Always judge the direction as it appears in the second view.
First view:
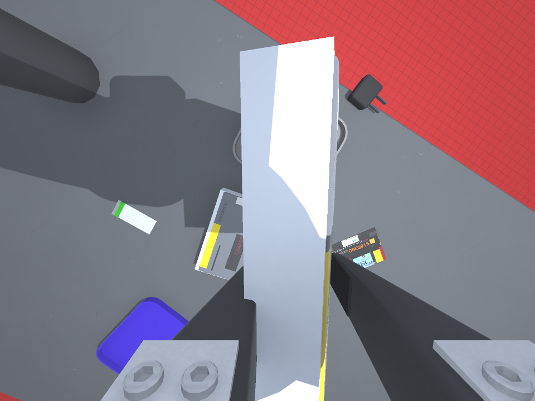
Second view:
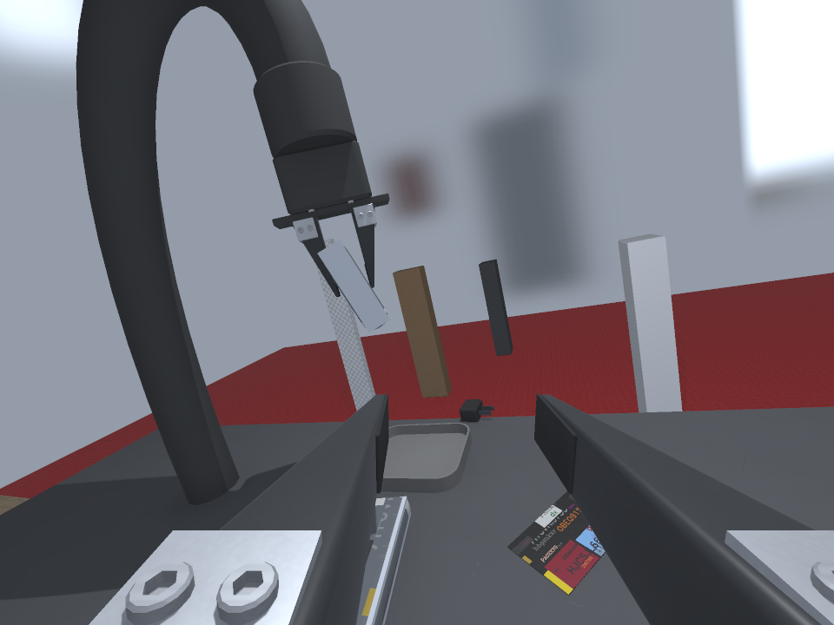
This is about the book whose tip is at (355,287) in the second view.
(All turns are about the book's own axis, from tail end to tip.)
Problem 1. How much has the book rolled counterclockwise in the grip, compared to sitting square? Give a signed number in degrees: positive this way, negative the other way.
17

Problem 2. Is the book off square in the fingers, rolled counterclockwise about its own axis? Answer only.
Yes
